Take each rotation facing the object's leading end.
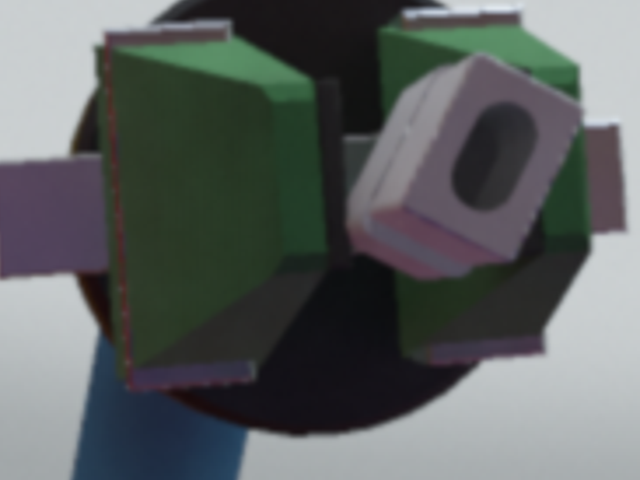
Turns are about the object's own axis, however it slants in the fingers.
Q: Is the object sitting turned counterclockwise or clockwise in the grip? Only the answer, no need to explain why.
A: Clockwise
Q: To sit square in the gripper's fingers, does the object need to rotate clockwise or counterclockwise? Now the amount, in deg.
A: Counterclockwise, 31°
